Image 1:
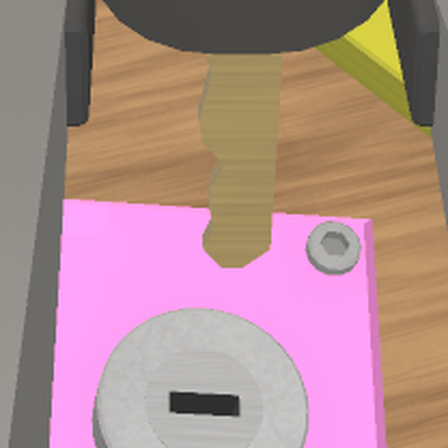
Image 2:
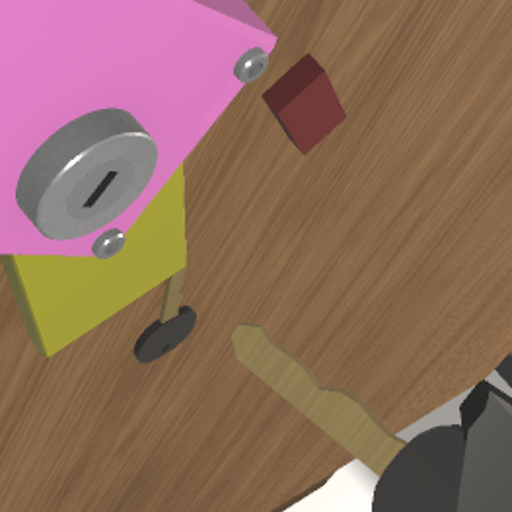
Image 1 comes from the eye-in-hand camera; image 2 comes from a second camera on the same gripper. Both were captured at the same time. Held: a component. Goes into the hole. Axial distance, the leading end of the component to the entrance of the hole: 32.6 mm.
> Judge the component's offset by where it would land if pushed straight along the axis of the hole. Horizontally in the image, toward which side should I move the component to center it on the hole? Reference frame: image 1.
The right.
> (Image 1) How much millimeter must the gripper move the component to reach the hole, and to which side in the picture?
2.0 mm to the right
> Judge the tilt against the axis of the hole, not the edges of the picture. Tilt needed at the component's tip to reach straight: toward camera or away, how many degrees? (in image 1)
Away, 5°
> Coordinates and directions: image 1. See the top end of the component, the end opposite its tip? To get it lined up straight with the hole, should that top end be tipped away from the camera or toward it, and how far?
Toward the camera, 5 degrees.
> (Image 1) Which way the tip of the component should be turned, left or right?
It should be turned to the left.
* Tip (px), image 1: (232, 259)
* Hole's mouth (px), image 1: (204, 404)
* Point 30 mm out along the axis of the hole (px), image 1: (246, 280)
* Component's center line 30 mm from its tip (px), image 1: (240, 58)
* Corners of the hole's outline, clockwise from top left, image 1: (168, 391), (239, 395), (239, 417), (168, 412)
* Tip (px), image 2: (236, 328)
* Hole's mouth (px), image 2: (100, 189)
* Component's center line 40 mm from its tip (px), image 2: (432, 490)
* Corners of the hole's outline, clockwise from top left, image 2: (109, 170), (118, 172), (91, 207), (81, 206)
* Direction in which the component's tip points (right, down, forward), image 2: [-0.77, -0.63, 0.05]
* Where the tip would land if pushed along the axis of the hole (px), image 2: (109, 181)
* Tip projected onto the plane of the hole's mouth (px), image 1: (187, 396)
